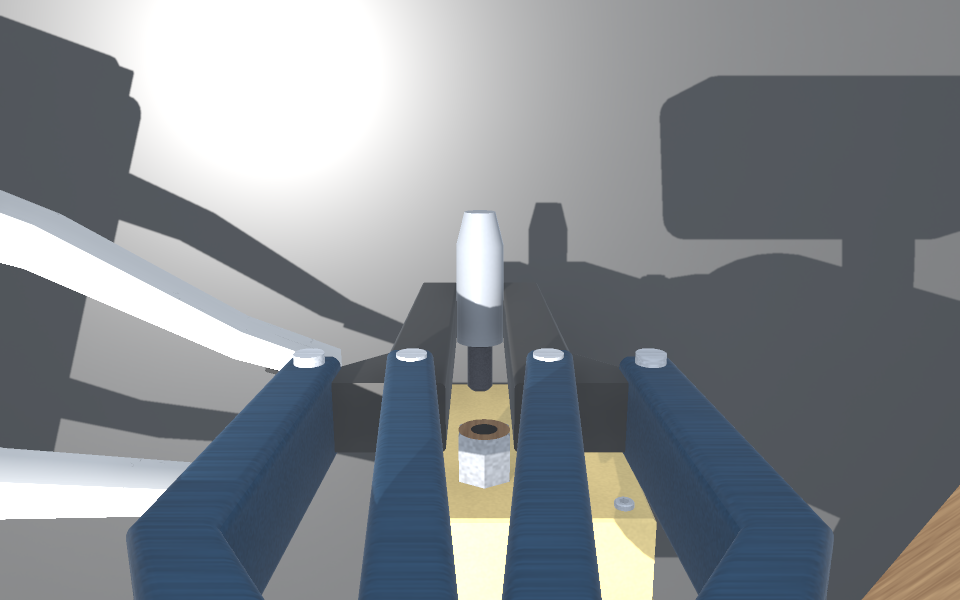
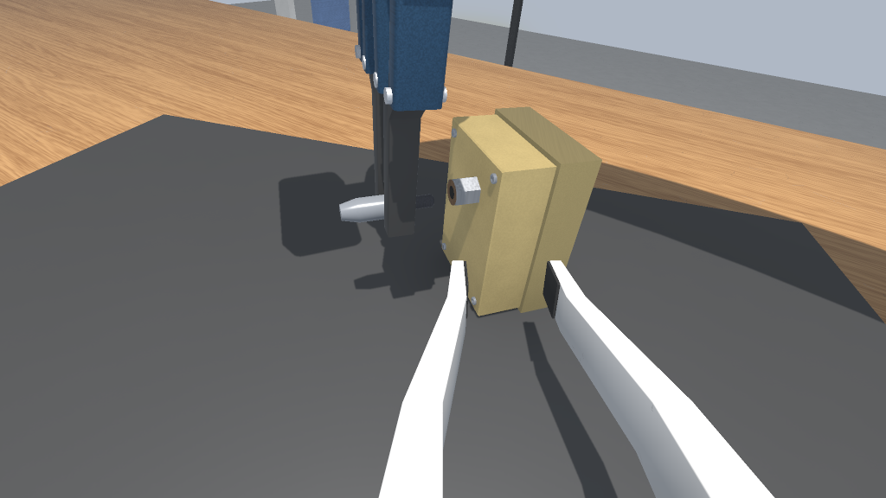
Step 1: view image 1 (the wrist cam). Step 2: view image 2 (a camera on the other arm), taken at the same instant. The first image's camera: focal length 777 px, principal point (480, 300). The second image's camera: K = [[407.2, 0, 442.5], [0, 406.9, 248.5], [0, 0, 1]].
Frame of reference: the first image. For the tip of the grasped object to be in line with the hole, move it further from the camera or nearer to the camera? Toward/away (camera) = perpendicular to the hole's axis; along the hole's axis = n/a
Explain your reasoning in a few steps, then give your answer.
The first image: tip at (480, 388), hole at (484, 429)
The second image: tip at (433, 200), hole at (451, 192)
Let g be the gap along the axis, d the offset away from the first image's camera, and s the offset to the right in the first image
s ≈ -0.9 mm
In the first image it looks 8.8 mm out along the axis: 0.92 g + 0.4 d = 8.8
In the second image it looks 2.3 mm across the axis (down is positive): 0.84 d - 0.54 s = 2.3
Solving: g = 8.6 mm, d = 2.2 mm
=> nearer

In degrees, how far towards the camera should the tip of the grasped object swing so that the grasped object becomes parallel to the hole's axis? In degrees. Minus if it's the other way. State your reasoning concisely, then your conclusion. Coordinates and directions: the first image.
If it were straight, the grasped object would be seen about 70° from end-on
It's seen about 70° from end-on
Its tail end leans 70 - 70 = 0°
=> 0

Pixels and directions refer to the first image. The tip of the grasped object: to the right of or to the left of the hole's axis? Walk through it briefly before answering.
Tip at (480, 388), hole at (484, 429)
Gap along the axis ≈ 8.7 mm
Pushed straight in, it lands at (480, 425)
Its miss has a component of 4.2 px to the left
Scale that way ≈ 4.52 px/mm
Offset = 4.2 / 4.52 = 0.9 mm
=> left
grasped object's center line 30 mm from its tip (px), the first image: (479, 254)
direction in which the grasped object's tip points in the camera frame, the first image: [0.00, 0.97, 0.23]
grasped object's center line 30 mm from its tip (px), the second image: (362, 209)
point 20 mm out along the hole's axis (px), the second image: (406, 197)
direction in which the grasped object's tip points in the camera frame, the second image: [0.94, -0.16, 0.29]
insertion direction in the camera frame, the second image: [0.94, -0.15, 0.29]
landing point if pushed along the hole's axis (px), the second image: (452, 197)

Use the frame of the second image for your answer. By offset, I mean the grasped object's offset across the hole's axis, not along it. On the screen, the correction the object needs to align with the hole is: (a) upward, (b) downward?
(a) upward

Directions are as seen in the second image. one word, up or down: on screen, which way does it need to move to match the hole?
up

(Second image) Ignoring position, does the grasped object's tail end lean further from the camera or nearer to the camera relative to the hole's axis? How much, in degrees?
0 degrees
